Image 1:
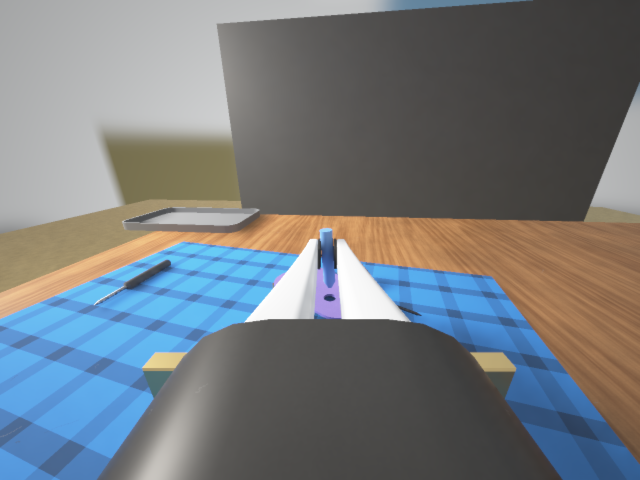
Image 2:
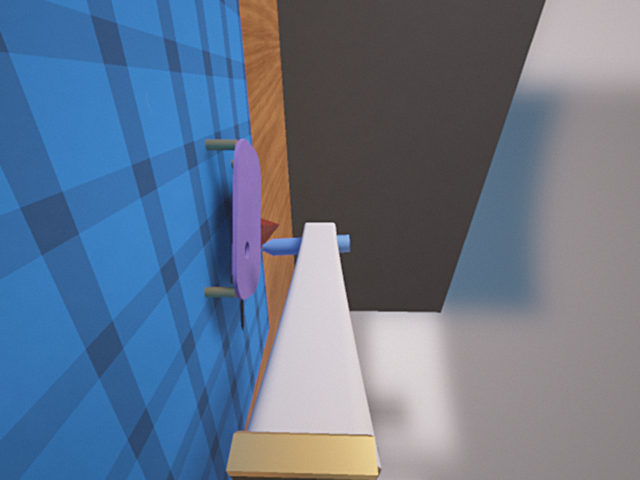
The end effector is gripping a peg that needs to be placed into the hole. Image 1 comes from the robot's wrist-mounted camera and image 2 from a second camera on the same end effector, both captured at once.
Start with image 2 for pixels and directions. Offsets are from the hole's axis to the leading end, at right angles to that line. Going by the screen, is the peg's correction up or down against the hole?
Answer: The correction is down on the screen.
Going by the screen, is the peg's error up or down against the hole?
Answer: The error is up on the screen.
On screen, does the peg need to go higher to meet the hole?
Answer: No
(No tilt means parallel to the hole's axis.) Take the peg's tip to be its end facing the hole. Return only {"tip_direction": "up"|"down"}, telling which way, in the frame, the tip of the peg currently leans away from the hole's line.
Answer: {"tip_direction": "down"}
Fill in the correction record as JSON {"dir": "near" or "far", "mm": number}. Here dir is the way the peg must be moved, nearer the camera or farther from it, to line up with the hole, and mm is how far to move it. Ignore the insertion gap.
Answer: {"dir": "near", "mm": 1.6}
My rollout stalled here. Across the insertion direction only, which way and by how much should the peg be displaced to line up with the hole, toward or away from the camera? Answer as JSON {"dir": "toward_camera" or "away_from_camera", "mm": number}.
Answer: {"dir": "toward_camera", "mm": 1.6}
